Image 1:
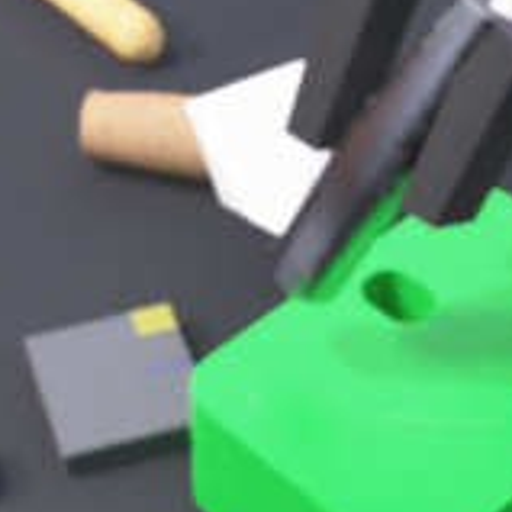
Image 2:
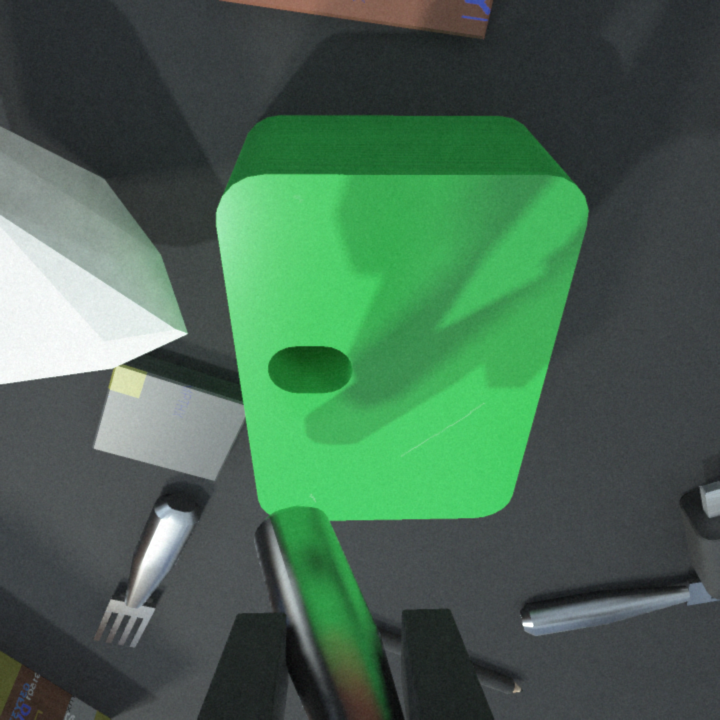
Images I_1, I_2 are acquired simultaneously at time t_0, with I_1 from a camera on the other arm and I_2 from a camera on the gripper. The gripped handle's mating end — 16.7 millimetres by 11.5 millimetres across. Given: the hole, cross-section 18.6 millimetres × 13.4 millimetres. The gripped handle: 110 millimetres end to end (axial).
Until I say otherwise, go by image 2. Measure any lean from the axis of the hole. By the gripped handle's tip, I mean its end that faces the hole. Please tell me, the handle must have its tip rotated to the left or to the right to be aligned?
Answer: To the right.

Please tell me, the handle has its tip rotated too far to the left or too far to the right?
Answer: Too far to the left.

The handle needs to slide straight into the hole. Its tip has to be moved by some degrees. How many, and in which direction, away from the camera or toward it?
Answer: 15 degrees, toward the camera.

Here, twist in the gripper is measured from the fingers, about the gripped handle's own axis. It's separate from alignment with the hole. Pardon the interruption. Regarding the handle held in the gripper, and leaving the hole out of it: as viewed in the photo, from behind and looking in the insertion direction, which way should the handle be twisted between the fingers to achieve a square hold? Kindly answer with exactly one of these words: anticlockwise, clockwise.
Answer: clockwise

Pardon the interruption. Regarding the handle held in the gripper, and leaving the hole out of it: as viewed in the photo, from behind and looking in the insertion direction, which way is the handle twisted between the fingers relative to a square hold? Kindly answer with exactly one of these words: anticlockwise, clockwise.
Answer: anticlockwise

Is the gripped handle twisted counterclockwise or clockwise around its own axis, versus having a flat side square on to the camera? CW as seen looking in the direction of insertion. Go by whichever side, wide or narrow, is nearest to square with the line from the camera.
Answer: Clockwise

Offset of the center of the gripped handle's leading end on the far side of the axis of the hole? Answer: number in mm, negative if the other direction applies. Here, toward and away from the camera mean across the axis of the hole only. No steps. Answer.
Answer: +28.3

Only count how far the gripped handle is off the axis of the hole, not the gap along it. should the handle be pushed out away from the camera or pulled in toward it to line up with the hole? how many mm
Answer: pulled in toward the camera, 28.3 mm

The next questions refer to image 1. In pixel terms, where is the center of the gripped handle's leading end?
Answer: [296, 284]

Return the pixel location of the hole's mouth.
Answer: [398, 296]

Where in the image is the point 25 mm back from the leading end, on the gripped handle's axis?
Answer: [350, 201]

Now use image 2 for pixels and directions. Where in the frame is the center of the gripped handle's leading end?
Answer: [287, 519]

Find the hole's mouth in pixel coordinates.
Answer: [310, 370]

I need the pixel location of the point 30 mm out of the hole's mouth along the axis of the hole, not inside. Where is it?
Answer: [303, 476]

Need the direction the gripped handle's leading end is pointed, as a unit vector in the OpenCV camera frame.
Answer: [-0.34, -0.40, 0.85]

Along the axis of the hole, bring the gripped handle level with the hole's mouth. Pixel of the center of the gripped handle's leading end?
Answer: [293, 457]

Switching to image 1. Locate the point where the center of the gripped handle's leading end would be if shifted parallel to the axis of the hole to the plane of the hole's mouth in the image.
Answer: [292, 346]
